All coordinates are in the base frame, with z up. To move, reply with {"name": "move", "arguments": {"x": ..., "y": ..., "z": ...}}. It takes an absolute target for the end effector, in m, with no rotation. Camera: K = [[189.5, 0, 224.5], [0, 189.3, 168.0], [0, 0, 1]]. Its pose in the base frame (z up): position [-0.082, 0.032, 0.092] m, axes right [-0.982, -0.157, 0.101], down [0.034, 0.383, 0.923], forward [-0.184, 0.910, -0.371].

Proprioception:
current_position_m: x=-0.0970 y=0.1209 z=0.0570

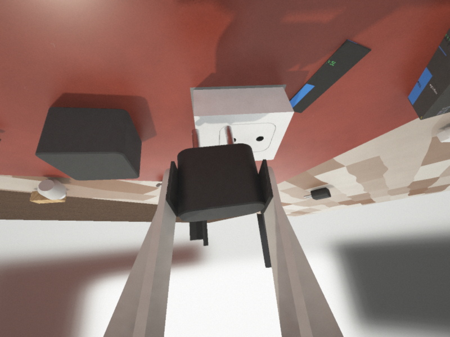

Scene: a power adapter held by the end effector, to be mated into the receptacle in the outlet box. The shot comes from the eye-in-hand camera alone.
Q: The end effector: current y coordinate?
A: 0.1209 m

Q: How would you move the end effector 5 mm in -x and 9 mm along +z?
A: {"name": "move", "arguments": {"x": -0.1020, "y": 0.1209, "z": 0.0660}}

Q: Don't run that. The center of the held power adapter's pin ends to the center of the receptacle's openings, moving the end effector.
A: {"name": "move", "arguments": {"x": -0.1216, "y": 0.1339, "z": 0.0565}}
